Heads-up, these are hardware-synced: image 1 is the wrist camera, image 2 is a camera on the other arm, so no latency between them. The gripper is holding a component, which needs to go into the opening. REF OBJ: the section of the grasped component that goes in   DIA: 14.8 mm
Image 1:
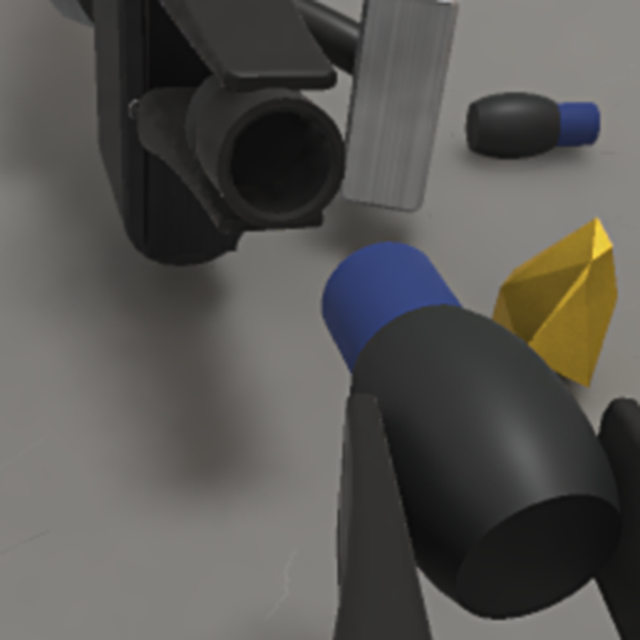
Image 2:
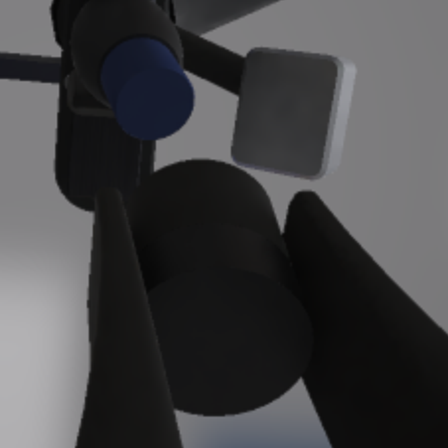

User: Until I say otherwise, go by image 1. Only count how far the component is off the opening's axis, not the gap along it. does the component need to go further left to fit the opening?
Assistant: yes
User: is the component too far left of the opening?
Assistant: no
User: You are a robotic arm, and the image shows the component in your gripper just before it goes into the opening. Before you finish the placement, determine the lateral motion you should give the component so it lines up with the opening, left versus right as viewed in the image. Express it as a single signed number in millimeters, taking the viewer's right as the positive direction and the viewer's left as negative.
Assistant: -1 mm
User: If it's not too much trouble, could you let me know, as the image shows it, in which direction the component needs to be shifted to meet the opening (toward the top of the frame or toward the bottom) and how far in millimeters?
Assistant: Toward the top of the frame, 4 mm
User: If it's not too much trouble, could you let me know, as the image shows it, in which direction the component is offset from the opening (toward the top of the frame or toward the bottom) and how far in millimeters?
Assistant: Toward the bottom of the frame, 4 mm
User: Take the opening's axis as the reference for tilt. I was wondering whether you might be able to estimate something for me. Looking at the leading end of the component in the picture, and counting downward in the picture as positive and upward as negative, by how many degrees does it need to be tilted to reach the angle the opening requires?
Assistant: +11°
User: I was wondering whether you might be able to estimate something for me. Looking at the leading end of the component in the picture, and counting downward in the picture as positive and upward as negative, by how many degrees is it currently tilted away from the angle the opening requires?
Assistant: -11°
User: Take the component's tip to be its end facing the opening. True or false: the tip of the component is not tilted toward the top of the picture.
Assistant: False
